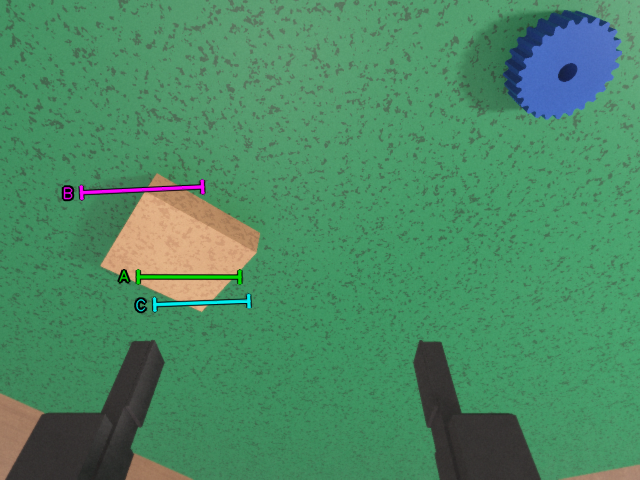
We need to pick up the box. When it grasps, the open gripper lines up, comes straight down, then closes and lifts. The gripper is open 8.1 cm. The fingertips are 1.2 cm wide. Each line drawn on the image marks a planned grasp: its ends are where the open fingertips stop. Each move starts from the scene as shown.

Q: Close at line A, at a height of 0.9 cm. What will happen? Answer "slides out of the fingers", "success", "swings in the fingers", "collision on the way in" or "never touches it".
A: slides out of the fingers

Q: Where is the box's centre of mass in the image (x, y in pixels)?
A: (181, 249)

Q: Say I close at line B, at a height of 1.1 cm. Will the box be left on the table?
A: Yes.
